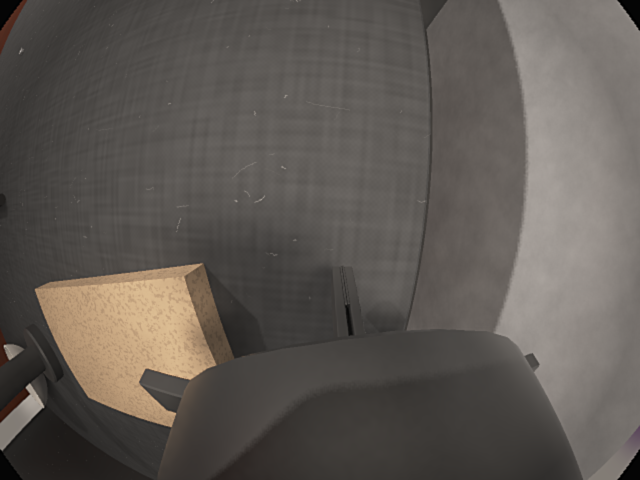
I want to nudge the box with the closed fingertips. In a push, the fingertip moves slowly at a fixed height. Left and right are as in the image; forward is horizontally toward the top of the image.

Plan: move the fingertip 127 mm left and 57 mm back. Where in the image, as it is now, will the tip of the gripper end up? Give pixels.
[142, 350]

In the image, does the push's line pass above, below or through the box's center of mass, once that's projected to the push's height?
Through it

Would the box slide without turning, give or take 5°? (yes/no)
yes

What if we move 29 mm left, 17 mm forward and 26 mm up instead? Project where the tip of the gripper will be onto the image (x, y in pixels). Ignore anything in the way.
[259, 258]

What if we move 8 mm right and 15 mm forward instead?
[359, 246]
